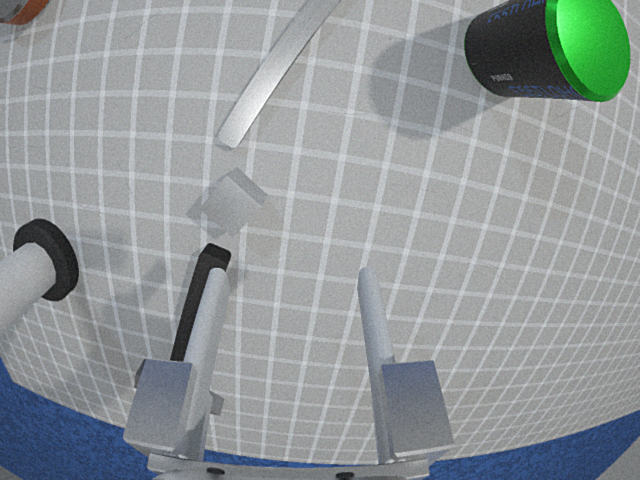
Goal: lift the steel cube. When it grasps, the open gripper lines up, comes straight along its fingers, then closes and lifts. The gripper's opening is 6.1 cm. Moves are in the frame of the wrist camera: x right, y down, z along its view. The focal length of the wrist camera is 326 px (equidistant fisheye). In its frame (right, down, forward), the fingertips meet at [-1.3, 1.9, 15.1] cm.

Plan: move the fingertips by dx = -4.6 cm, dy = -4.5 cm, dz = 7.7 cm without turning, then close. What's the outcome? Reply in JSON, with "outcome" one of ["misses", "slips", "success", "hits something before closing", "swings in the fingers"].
{"outcome": "success"}
